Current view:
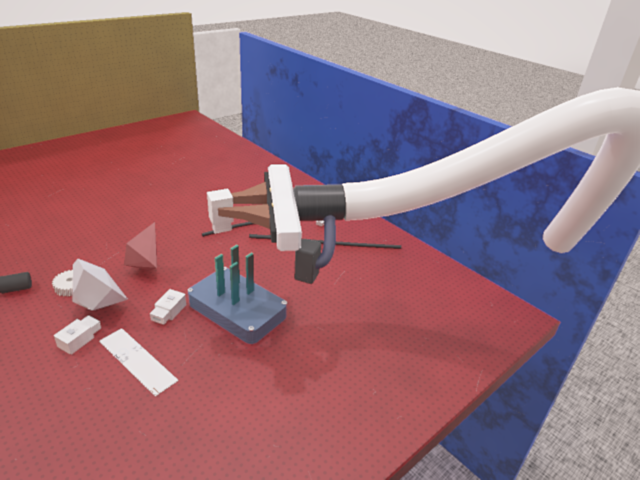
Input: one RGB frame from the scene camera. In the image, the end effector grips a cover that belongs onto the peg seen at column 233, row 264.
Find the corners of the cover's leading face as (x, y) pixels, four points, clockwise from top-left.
(212, 228), (228, 224), (231, 230), (215, 233)

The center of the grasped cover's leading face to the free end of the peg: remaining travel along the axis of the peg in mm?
53.0 mm

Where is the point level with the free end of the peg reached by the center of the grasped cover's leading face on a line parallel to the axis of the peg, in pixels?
(224, 264)

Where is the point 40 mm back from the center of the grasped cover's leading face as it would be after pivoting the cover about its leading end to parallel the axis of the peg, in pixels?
(220, 200)

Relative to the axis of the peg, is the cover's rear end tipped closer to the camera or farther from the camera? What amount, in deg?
closer, 2°

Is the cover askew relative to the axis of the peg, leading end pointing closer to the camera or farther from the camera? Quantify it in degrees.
farther, 2°

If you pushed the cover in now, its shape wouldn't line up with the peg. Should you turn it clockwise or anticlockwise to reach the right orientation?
Turn it anticlockwise.

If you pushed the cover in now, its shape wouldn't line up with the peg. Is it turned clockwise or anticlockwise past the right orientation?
It's turned clockwise past it.

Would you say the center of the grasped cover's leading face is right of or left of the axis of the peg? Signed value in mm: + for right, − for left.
-12.0

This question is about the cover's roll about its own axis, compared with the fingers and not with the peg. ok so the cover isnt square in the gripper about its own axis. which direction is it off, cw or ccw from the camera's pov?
ccw
